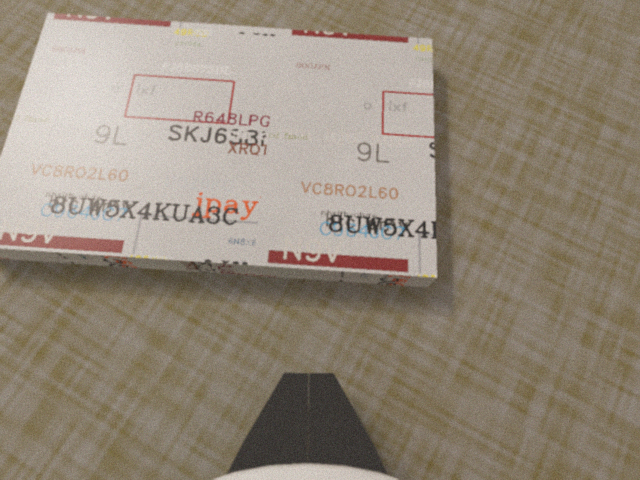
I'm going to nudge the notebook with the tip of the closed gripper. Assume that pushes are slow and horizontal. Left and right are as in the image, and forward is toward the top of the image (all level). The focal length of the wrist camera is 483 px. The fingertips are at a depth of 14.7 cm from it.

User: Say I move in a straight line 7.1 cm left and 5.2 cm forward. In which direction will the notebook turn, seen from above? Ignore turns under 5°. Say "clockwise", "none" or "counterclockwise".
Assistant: clockwise

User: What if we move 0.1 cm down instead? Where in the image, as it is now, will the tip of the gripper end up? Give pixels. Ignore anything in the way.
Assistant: (310, 379)

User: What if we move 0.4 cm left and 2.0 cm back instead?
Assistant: (295, 450)
